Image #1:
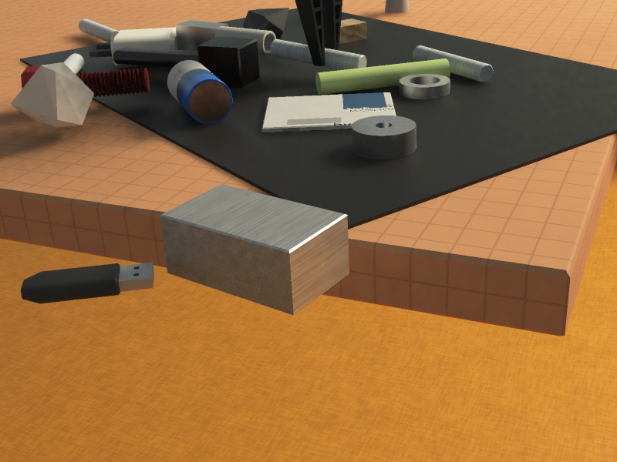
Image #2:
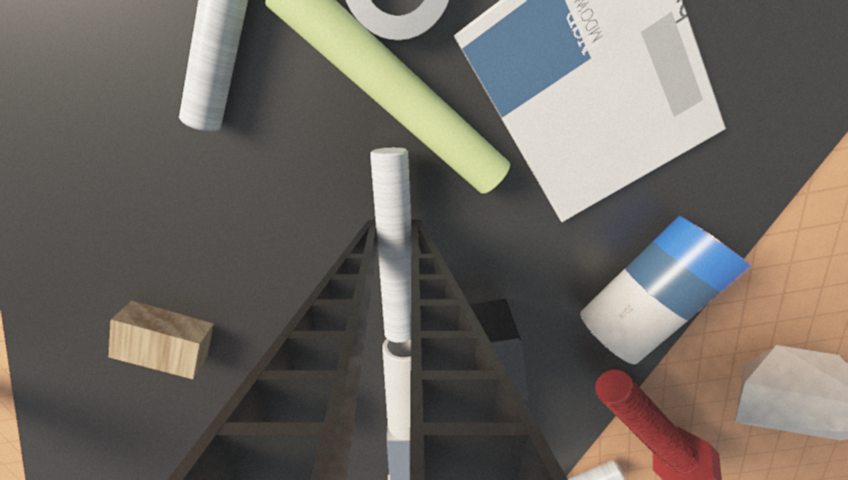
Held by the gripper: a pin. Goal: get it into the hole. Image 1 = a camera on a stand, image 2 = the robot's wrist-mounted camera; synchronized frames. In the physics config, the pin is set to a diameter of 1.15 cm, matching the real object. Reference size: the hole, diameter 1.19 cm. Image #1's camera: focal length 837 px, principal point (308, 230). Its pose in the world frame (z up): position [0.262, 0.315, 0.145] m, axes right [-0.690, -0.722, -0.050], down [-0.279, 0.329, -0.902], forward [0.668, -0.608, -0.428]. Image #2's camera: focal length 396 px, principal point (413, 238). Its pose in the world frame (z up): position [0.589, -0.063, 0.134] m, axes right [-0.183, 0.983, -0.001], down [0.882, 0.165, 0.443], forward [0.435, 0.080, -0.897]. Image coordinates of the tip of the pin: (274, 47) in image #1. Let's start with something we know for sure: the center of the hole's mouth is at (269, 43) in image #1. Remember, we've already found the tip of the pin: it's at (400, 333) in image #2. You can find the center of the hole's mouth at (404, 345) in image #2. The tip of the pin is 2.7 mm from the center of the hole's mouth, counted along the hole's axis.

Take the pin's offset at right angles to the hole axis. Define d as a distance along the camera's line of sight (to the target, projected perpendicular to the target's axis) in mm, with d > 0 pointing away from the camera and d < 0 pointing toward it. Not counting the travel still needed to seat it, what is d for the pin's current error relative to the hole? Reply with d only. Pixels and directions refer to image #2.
3.3
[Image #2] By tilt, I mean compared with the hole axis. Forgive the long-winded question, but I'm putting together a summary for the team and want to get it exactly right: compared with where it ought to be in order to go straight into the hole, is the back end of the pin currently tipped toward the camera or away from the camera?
Away
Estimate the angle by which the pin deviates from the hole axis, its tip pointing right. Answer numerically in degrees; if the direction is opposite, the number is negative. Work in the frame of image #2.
1
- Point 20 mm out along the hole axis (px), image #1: (294, 45)
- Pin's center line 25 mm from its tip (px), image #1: (305, 53)
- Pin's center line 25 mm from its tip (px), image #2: (396, 274)
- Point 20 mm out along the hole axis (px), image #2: (402, 300)
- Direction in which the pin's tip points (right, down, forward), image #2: [0.04, 0.92, 0.38]
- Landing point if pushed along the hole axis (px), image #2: (400, 339)
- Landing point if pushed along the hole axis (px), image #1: (271, 47)
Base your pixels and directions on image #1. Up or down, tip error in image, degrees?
Up 4°
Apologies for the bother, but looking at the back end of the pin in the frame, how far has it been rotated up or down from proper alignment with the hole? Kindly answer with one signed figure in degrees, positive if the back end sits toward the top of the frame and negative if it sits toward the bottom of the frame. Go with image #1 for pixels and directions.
-4°
